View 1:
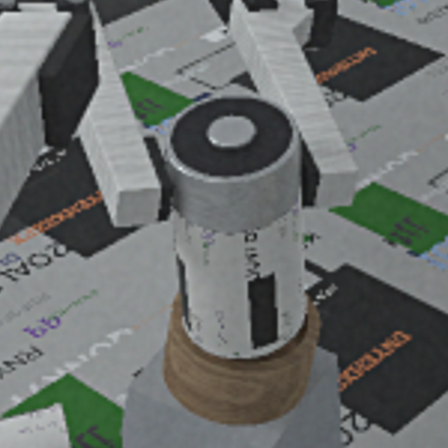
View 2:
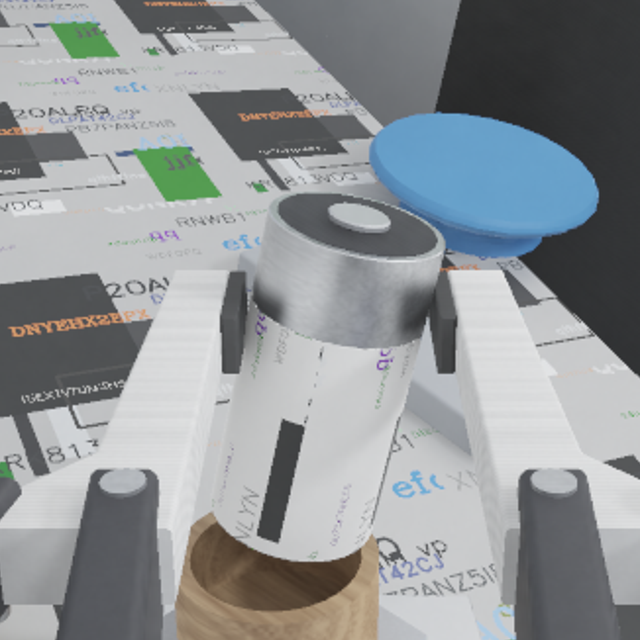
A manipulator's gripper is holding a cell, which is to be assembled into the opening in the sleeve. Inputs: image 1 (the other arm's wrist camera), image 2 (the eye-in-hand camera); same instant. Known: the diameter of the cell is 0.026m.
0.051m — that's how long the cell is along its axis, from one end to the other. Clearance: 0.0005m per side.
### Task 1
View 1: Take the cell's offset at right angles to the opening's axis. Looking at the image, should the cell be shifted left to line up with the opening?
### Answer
No

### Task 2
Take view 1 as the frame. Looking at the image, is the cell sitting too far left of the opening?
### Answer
Yes

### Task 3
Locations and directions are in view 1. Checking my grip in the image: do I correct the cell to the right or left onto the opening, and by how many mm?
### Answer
Right, 0.6 mm

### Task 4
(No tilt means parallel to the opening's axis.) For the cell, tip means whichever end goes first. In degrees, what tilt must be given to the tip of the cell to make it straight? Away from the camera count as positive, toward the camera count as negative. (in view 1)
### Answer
-6°

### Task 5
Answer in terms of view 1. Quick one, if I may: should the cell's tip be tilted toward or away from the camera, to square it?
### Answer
Toward

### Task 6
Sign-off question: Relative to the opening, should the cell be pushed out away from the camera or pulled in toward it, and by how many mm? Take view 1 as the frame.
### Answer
Out away from the camera, 4.4 mm

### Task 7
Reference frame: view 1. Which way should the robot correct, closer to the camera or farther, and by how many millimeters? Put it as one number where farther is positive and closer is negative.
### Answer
+4.4 mm

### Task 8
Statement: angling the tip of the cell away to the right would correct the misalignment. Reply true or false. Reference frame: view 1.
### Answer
false

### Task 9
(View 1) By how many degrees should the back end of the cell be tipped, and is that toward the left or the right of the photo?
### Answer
10°, toward the right.

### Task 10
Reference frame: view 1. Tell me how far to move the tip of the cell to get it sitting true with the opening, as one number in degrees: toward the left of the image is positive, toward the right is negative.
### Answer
10°
